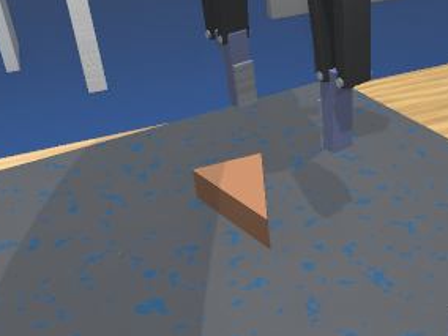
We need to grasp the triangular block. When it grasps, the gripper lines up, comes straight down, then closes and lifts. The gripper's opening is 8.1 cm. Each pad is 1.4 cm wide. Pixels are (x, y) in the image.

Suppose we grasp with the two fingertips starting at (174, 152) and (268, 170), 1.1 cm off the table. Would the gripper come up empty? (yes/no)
yes
